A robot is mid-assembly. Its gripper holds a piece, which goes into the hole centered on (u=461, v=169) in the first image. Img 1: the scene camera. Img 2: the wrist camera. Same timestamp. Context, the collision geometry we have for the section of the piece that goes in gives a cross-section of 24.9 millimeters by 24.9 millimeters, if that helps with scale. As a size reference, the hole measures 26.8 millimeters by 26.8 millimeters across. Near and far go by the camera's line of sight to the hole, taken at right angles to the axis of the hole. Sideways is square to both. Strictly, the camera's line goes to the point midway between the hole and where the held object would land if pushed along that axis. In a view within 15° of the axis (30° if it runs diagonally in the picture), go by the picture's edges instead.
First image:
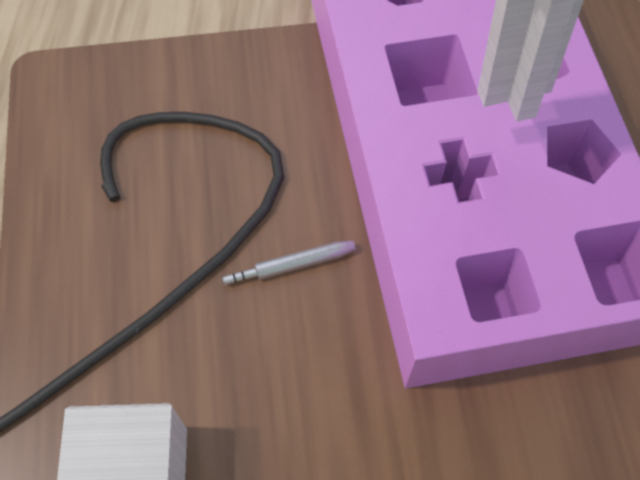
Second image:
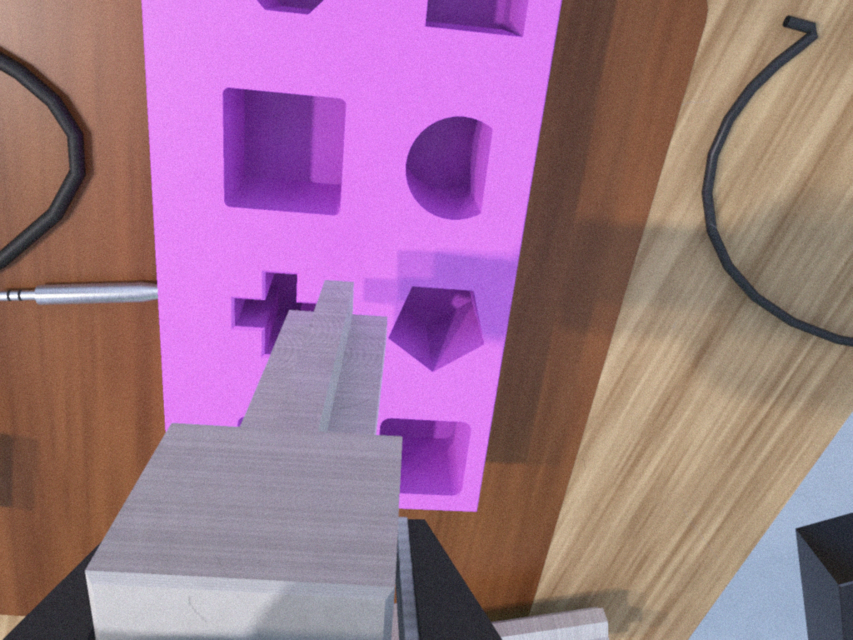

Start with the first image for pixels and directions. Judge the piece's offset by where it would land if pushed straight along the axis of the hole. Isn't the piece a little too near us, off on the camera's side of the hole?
No

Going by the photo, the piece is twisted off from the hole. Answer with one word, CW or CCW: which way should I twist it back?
CW

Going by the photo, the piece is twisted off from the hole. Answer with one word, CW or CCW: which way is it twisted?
CCW

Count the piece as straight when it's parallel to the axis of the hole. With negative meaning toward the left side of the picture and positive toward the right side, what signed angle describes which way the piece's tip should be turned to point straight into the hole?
-3°

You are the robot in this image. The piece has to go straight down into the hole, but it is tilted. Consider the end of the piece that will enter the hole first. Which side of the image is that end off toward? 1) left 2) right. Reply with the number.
2

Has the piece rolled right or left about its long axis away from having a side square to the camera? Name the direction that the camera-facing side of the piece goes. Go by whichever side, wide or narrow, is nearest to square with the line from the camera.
Right

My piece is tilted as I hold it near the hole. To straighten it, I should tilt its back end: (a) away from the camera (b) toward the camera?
a

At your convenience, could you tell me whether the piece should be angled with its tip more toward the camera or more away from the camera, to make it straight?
Toward
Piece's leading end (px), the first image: (514, 91)
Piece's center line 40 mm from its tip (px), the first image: (535, 14)
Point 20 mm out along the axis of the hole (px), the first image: (470, 140)
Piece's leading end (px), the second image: (338, 326)
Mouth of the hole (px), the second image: (280, 316)
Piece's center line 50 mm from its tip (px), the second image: (310, 435)
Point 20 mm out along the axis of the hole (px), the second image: (271, 347)
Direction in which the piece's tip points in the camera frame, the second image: [0.00, -0.41, 0.91]
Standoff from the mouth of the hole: 28.7 mm
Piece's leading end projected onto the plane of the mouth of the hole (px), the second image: (342, 283)
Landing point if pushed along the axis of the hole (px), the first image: (497, 136)
